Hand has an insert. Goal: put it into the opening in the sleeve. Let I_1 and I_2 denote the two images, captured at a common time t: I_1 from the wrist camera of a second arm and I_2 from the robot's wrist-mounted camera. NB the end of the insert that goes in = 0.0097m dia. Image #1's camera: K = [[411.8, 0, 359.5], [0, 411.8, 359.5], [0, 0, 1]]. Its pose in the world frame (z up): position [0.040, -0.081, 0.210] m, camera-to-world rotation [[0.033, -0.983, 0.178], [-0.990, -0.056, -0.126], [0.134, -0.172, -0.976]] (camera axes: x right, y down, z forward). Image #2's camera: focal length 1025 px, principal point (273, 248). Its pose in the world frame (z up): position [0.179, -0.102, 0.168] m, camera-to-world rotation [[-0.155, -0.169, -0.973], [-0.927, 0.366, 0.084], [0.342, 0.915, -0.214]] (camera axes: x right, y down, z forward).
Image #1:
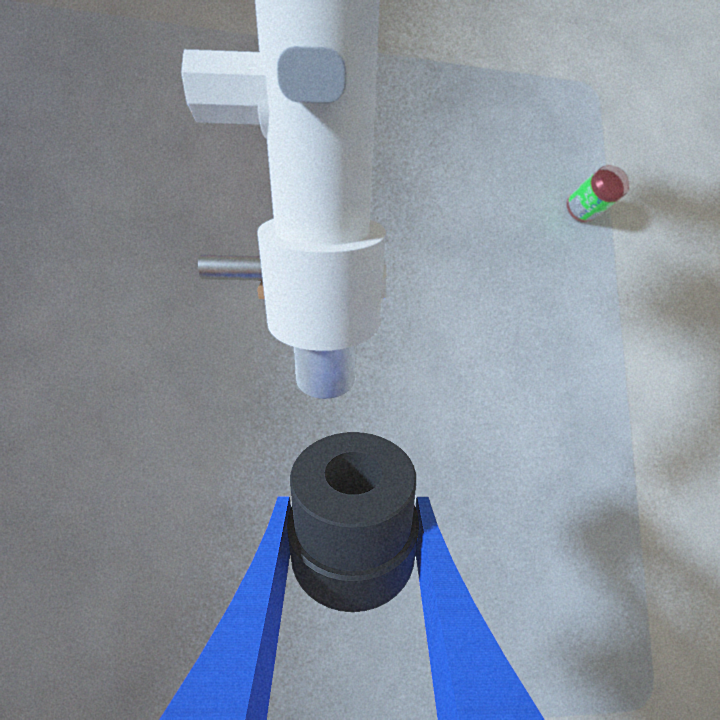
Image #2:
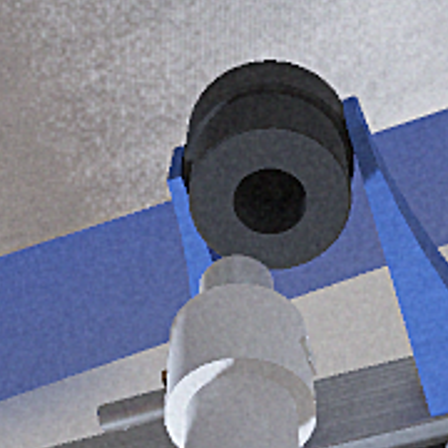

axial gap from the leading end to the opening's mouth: 20.9 mm
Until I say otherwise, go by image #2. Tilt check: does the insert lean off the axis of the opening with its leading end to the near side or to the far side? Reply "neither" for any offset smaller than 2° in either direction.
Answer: near side
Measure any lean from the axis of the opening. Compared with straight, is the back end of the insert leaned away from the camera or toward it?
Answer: Away from the camera
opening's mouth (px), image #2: (270, 201)
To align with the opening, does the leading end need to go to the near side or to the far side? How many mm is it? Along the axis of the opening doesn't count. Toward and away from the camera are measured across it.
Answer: near side, 1.4 mm
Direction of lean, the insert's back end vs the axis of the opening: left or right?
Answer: right
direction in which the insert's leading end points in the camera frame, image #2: [-0.05, -0.55, 0.83]
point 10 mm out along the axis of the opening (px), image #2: (270, 234)
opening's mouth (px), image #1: (353, 472)
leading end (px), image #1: (325, 381)
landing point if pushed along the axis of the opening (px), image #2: (239, 210)
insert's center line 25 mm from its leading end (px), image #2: (241, 415)
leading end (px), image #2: (236, 284)
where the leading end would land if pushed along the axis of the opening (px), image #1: (329, 471)
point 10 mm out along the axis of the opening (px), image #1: (353, 431)
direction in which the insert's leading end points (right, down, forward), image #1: [-0.03, 0.82, 0.57]
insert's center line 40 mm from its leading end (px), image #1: (319, 96)
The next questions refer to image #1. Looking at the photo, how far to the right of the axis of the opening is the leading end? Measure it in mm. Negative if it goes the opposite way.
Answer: -4.7
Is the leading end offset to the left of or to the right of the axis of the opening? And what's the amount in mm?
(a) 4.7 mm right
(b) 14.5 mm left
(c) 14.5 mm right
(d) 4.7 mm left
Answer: d
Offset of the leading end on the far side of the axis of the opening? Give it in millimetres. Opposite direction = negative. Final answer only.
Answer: 0.2
